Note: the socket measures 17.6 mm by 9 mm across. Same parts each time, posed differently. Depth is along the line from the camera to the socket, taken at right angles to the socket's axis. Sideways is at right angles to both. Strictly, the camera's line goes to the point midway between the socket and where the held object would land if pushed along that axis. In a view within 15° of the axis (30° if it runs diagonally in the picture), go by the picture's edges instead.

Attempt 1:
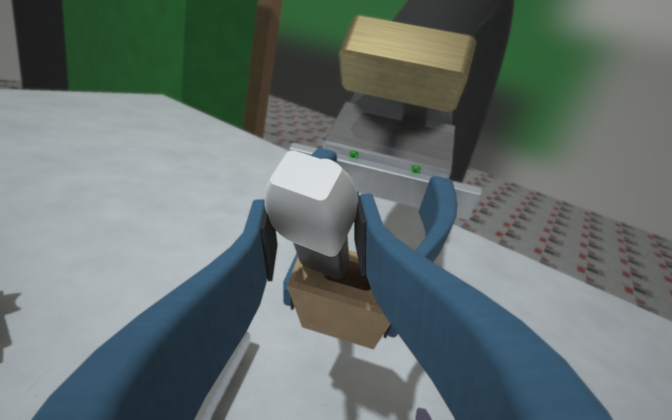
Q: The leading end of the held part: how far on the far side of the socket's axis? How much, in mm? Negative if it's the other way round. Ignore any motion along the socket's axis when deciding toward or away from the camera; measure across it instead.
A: +2.2
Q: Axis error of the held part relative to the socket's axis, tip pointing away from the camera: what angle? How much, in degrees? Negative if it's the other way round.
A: -2
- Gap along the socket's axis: 0.7 mm

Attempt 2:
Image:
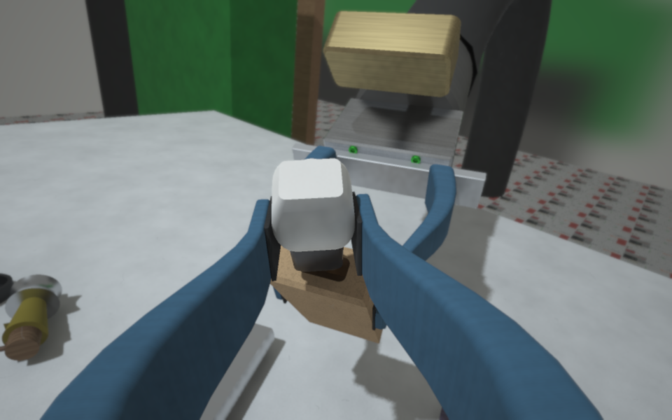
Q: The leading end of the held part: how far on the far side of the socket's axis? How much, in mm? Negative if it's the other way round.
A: +1.3
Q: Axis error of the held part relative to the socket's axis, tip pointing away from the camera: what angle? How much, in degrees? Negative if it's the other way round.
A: +5
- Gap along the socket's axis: 1.3 mm

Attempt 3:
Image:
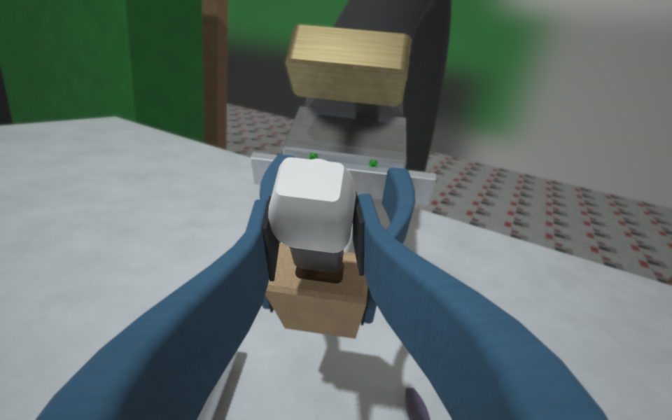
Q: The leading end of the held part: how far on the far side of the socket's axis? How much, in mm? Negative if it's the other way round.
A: -0.1
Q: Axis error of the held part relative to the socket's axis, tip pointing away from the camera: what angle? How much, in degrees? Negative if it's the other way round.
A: 0
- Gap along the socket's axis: 7.7 mm
